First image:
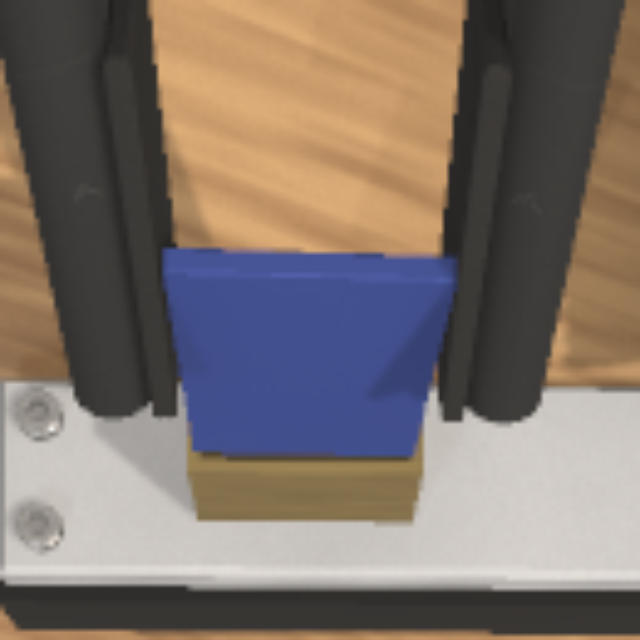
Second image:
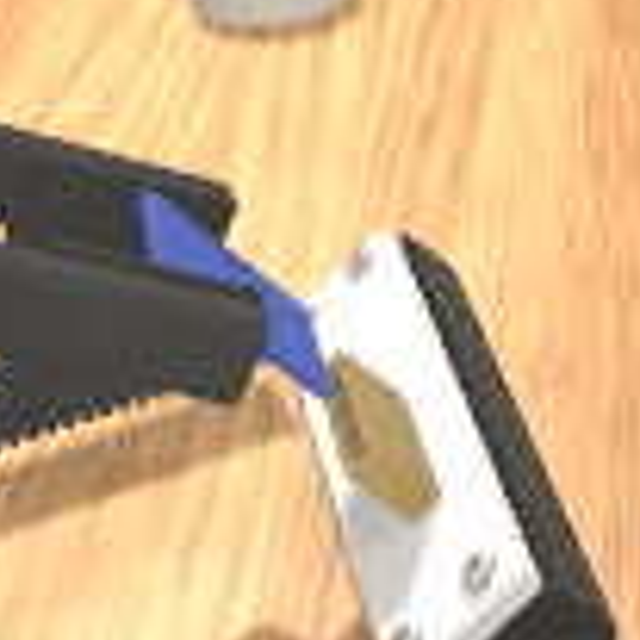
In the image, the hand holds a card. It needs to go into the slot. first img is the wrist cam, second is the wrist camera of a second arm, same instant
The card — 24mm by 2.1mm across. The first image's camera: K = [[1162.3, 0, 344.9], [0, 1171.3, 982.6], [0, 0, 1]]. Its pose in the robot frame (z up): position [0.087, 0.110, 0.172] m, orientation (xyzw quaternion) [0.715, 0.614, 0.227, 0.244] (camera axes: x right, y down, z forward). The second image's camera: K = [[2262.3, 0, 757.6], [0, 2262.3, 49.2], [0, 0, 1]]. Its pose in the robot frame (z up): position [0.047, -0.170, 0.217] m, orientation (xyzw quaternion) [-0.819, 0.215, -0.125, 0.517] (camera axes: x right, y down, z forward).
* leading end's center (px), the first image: x=304, y=445
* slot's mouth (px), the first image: x=305, y=447
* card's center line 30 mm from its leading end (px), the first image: x=310, y=278
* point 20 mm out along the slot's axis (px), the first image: x=304, y=353
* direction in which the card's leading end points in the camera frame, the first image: [-0.05, 0.00, 1.00]
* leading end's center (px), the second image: x=316, y=355
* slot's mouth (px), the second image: x=343, y=410
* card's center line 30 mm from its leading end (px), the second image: x=161, y=237
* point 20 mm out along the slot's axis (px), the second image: x=243, y=339
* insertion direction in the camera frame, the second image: [0.62, 0.59, 0.52]
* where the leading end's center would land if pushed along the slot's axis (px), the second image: x=364, y=390
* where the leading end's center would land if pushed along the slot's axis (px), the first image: x=304, y=486
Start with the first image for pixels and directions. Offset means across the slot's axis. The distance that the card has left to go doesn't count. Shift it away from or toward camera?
Away
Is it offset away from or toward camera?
Toward
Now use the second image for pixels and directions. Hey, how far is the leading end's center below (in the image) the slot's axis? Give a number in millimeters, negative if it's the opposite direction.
-4
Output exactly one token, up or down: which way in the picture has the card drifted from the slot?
up
